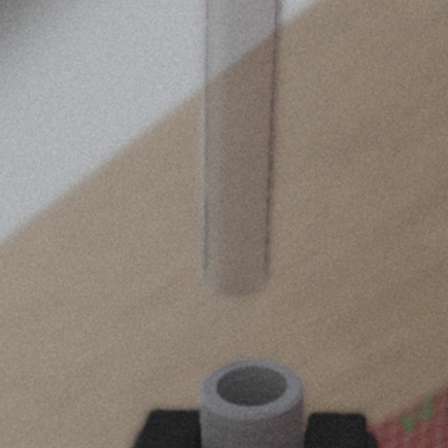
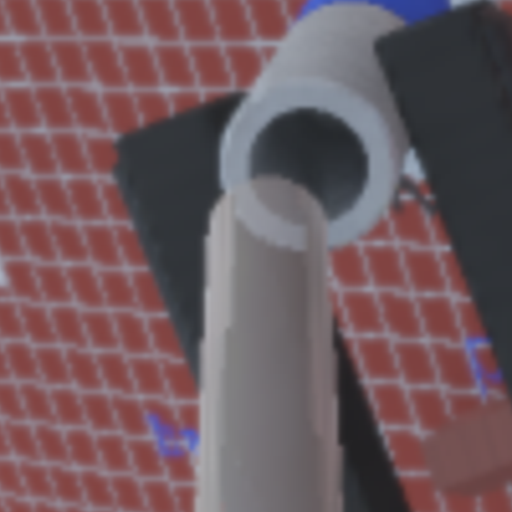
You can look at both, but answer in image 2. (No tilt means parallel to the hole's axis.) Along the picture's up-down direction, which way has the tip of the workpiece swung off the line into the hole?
Upward

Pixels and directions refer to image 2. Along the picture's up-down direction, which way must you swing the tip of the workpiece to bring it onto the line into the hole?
Downward

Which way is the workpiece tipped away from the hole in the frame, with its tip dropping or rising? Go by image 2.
rising

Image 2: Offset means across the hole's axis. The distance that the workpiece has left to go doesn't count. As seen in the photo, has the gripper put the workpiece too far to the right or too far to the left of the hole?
It has put it too far to the left.

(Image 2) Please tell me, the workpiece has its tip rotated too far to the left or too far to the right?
Too far to the left.

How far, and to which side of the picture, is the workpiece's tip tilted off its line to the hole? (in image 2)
6° to the left

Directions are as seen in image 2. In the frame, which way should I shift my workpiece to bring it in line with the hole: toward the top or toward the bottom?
top
